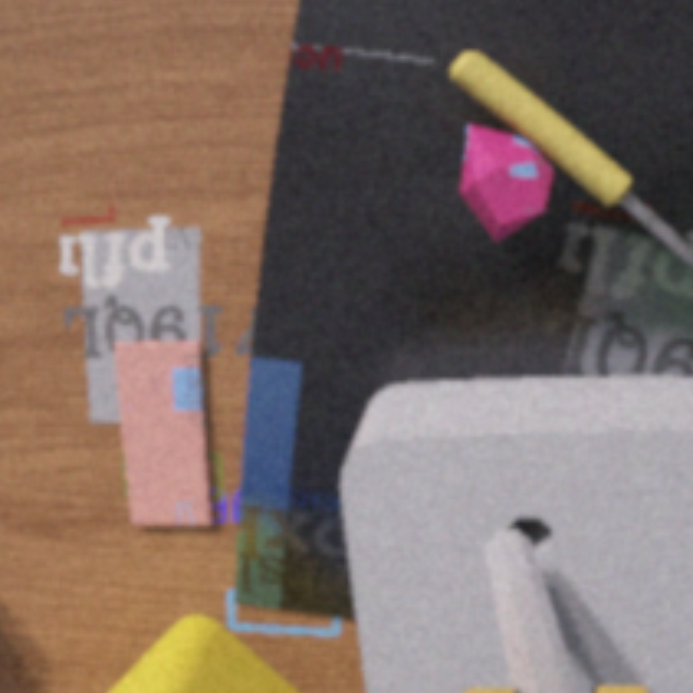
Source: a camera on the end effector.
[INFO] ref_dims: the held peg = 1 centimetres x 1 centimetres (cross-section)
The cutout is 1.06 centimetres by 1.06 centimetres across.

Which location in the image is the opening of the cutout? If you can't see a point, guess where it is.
(528,538)

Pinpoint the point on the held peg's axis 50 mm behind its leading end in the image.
(539,673)

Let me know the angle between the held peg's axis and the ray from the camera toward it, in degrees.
26°

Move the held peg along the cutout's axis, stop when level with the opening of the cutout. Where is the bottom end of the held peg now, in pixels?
(507,531)

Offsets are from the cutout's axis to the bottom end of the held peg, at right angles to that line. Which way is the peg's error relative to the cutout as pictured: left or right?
Left

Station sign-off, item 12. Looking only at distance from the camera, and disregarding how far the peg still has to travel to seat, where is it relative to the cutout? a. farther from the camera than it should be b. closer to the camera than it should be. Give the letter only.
b

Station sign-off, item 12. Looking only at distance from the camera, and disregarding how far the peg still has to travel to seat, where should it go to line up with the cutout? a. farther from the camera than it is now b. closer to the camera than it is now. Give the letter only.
a

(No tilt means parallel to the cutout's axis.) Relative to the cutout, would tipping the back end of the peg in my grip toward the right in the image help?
No

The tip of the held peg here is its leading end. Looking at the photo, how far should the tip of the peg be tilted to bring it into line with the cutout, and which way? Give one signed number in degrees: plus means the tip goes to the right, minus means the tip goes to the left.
5°
